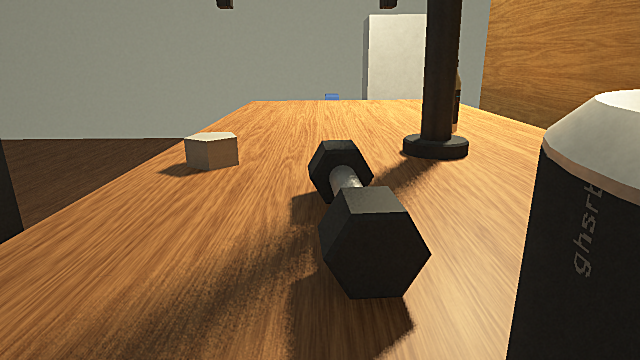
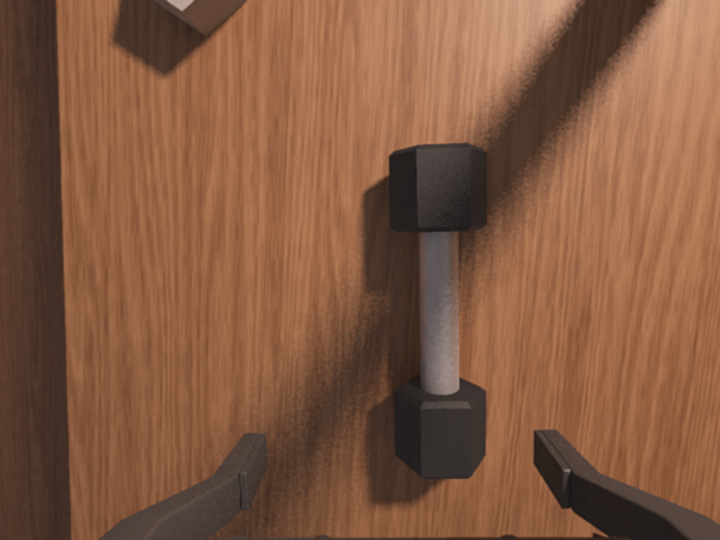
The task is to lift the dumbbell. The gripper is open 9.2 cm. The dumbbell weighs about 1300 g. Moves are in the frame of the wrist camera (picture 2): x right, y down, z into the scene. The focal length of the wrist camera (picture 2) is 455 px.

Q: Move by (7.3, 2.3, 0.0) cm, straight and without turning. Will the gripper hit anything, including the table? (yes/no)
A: no

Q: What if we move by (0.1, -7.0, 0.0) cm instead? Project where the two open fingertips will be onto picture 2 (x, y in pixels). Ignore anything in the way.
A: (270, 249) and (535, 241)

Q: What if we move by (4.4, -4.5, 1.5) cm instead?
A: (389, 317) and (634, 311)
